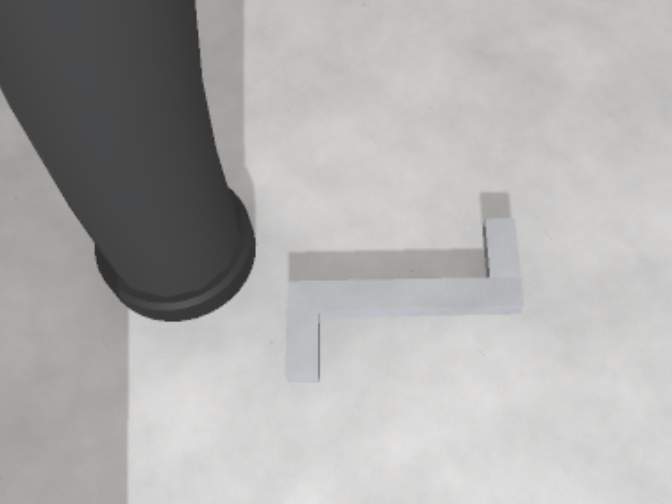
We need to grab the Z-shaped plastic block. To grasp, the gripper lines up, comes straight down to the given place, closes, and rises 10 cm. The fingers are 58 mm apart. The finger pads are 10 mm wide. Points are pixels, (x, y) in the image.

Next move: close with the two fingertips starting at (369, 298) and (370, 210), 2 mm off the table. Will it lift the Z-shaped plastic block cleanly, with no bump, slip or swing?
No.
